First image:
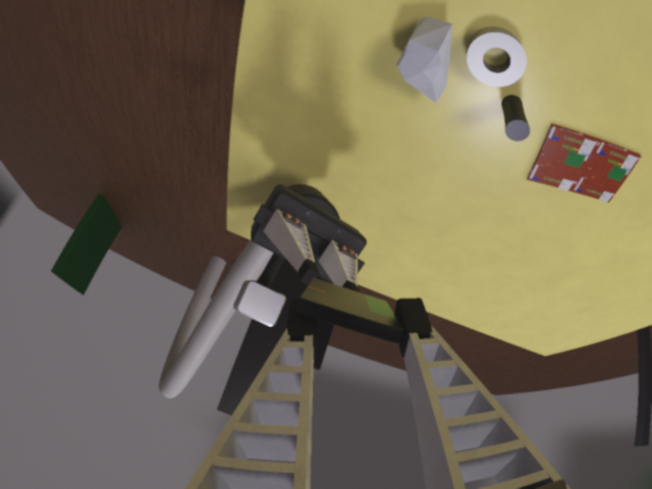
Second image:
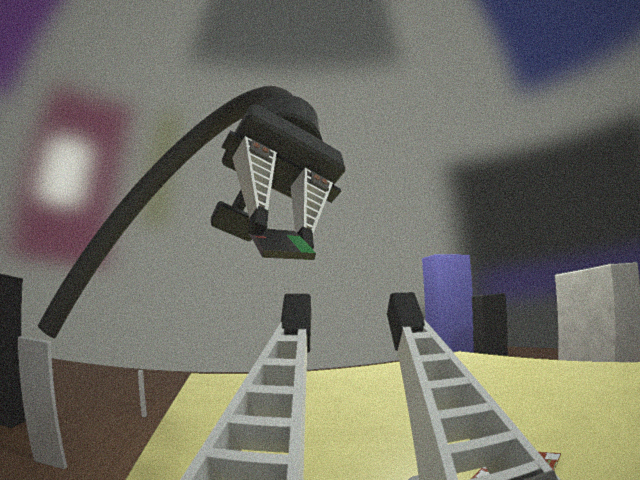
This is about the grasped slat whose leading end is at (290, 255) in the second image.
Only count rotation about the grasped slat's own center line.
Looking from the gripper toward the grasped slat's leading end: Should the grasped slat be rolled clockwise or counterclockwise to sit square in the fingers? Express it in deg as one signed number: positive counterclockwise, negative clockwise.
+18

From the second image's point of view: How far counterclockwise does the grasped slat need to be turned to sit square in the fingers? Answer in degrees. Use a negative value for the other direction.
-18
